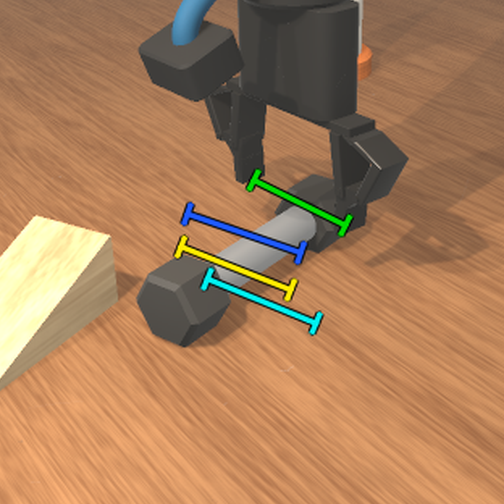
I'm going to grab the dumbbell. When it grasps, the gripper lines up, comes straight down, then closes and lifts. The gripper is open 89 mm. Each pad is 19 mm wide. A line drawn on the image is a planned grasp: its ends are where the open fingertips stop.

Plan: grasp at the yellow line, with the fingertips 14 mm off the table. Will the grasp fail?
No
